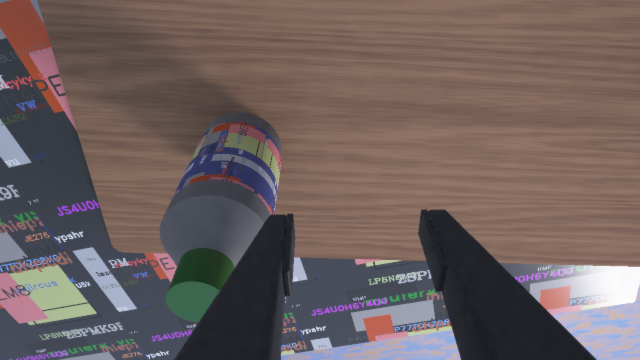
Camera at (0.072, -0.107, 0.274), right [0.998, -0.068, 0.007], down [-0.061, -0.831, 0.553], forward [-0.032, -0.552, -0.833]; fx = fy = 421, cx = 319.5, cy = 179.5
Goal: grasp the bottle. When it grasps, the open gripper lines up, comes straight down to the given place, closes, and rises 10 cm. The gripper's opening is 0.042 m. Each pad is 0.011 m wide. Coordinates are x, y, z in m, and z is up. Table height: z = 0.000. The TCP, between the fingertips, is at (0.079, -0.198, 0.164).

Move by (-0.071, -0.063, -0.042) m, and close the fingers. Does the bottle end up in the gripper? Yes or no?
Yes

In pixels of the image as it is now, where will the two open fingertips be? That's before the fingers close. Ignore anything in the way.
(172, 276) and (254, 273)

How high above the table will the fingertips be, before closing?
0.123 m

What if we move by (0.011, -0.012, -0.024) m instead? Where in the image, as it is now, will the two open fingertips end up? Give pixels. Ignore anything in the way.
(327, 208) and (433, 204)

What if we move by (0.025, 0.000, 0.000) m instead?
(369, 220) and (494, 216)

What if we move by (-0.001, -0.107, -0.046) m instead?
(315, 317) and (389, 315)

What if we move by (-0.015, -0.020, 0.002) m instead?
(259, 273) and (376, 269)

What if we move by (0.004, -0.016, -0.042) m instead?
(311, 190) and (406, 187)

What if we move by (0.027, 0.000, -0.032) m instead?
(365, 169) and (471, 166)

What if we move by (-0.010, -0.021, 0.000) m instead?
(271, 270) and (386, 266)
